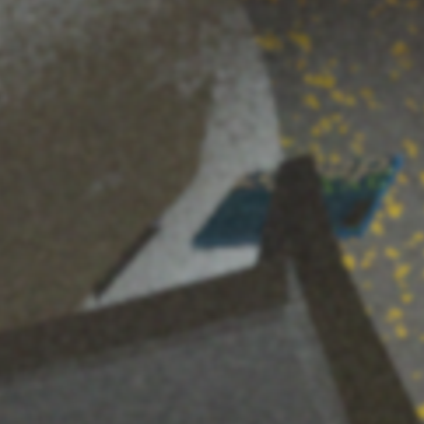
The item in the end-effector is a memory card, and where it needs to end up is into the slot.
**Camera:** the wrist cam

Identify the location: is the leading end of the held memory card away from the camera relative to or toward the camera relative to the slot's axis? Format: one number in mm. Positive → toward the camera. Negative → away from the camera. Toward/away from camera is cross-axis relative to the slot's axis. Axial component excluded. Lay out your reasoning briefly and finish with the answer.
Leading end at [218, 209], slot at [128, 257]
Gap along the axis ≈ 11.6 mm
Pushed straight in, it lands at [165, 214]
Its miss has a component of 40.2 px away from the camera
Scale that way ≈ 3.16 px/mm
Offset = 40.2 / 3.16 = 12.7 mm
Answer: -12.7
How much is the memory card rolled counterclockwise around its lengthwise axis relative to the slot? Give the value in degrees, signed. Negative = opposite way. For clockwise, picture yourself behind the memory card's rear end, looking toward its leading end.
1
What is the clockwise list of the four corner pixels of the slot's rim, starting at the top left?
[157, 214], [162, 227], [96, 303], [90, 289]
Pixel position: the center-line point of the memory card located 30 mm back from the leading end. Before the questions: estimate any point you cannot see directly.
[372, 195]
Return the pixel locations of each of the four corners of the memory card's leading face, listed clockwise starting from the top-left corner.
[242, 172], [245, 181], [192, 251], [188, 240]
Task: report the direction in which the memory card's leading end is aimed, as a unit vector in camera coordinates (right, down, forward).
[-0.88, 0.12, 0.46]
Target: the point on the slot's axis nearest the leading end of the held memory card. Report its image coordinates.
[183, 253]
